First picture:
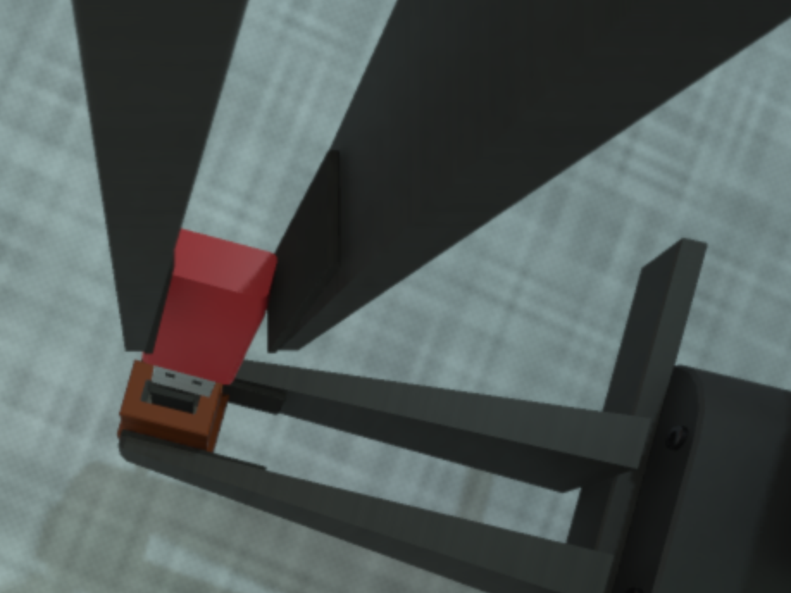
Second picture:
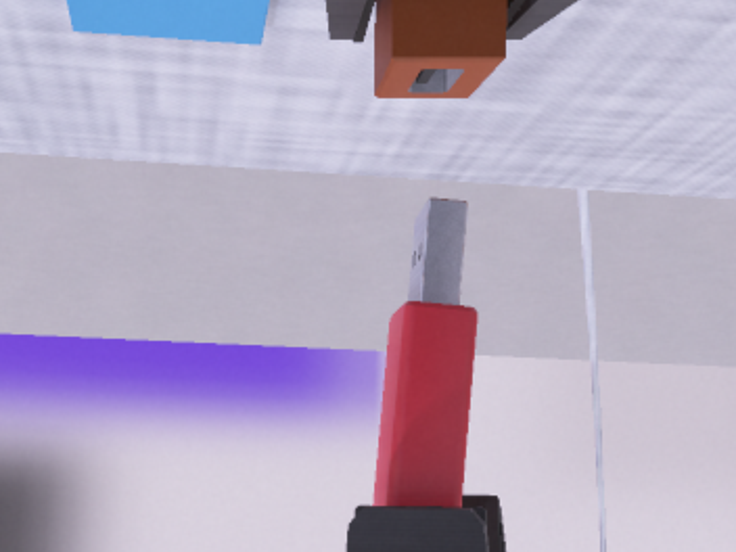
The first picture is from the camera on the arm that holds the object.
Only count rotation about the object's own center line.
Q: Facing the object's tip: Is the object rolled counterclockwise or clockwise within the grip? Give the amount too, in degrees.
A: Counterclockwise, 16 degrees

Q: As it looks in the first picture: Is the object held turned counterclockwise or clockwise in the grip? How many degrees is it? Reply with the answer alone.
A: Clockwise, 16 degrees
